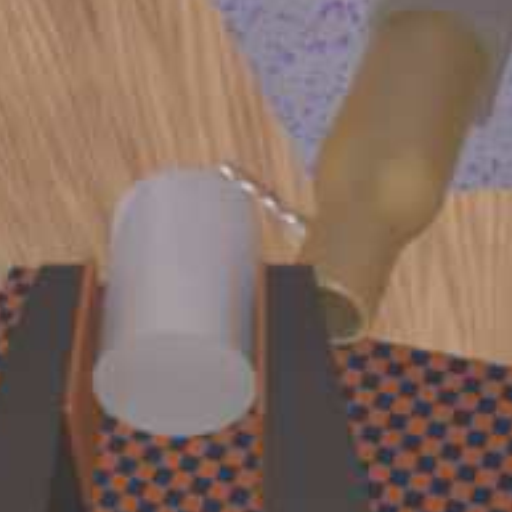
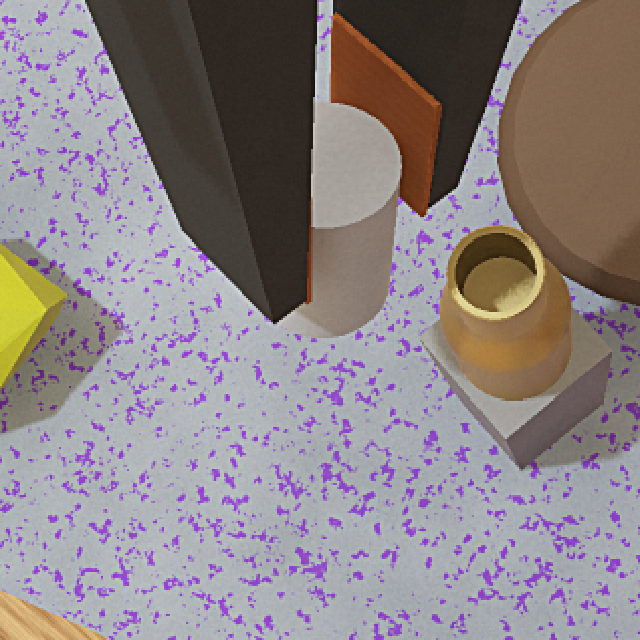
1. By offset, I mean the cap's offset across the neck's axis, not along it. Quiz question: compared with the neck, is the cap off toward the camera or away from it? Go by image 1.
Toward it
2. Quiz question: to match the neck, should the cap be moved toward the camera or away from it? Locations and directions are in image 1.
Away from it
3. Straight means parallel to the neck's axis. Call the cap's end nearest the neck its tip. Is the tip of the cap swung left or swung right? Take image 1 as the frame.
It's swung left.
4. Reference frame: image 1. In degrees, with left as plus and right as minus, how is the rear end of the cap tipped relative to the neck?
-17°
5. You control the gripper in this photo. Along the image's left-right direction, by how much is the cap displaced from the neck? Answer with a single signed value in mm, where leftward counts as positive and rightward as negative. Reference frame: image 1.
+21 mm
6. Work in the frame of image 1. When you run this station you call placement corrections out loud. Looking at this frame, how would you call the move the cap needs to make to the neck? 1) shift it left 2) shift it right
2
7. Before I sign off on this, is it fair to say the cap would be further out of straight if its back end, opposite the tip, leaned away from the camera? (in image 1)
No
